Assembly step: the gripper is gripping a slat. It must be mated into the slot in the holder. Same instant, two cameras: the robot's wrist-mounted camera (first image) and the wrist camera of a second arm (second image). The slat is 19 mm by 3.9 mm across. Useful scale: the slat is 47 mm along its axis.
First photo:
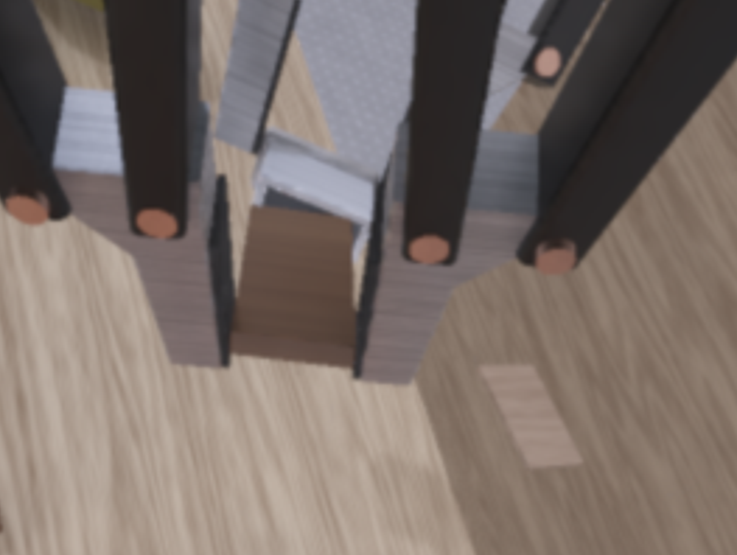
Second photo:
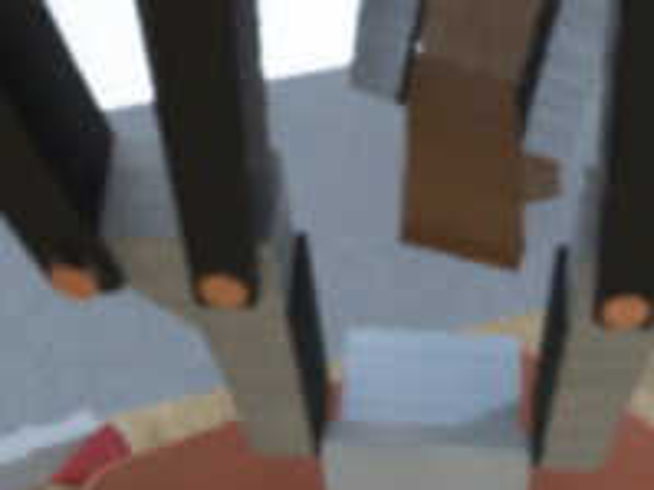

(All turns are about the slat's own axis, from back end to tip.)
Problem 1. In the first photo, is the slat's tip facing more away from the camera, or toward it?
Away
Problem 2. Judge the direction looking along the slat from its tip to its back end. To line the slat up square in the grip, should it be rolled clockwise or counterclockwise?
Clockwise
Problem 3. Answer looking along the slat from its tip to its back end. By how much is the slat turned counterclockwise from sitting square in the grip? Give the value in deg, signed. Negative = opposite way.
3
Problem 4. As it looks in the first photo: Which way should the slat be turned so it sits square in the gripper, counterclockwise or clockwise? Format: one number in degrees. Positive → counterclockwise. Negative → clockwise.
3
